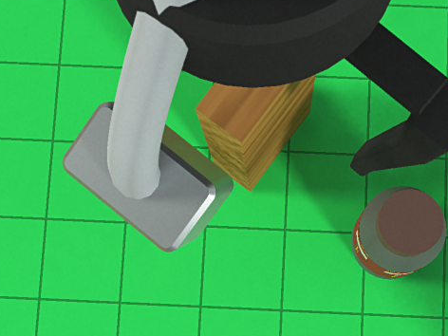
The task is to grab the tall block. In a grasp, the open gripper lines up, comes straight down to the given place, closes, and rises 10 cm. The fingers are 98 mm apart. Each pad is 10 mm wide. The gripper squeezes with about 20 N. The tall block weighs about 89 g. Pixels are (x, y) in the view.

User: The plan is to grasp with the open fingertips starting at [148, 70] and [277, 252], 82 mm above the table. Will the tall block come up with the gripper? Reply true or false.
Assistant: false
